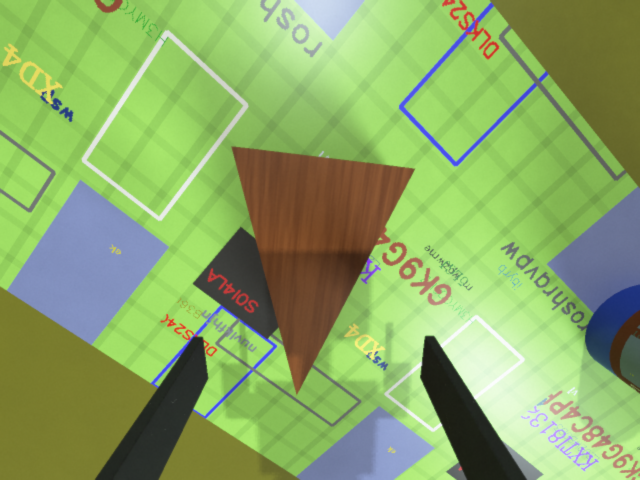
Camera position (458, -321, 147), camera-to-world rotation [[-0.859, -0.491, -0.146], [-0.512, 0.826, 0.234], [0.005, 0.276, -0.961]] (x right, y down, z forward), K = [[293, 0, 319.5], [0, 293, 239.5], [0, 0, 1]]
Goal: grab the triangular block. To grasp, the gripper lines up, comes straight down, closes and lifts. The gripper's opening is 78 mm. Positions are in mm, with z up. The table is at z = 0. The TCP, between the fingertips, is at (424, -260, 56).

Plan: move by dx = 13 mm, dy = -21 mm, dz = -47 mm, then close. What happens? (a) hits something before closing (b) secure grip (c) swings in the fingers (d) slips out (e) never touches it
b
